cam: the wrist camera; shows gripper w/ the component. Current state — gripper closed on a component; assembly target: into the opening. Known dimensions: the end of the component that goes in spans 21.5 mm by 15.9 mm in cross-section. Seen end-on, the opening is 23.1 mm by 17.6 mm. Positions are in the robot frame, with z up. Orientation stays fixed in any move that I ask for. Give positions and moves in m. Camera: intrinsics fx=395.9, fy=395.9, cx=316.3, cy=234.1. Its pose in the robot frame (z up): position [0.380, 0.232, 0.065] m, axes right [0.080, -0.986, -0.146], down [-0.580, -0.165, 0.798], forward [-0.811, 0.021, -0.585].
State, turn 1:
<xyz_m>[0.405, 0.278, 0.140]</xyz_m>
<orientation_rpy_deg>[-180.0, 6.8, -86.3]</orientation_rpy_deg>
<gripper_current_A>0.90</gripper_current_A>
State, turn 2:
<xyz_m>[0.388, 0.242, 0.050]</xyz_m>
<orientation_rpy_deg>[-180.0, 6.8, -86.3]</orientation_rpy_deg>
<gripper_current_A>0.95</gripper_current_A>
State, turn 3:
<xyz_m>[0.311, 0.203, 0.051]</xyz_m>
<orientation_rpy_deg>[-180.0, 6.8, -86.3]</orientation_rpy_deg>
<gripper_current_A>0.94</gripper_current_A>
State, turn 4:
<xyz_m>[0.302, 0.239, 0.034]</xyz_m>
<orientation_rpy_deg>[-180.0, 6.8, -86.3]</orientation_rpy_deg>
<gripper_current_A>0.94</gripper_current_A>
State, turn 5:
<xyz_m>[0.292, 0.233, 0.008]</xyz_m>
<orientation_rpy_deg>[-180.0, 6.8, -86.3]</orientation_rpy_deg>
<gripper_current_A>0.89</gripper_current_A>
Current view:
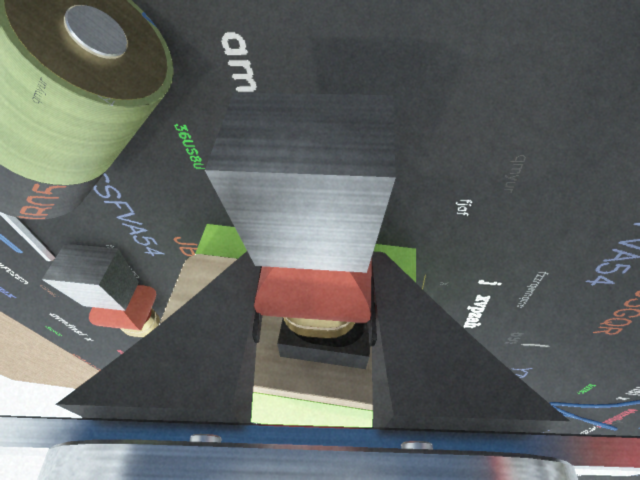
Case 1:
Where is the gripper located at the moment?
[0.292, 0.233, 0.008]

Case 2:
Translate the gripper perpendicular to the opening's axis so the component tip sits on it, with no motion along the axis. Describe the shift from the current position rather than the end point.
[0.000, -0.002, 0.000]

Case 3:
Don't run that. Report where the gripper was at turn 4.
[0.302, 0.239, 0.034]

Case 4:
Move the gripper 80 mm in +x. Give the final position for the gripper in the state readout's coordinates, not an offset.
[0.372, 0.233, 0.008]
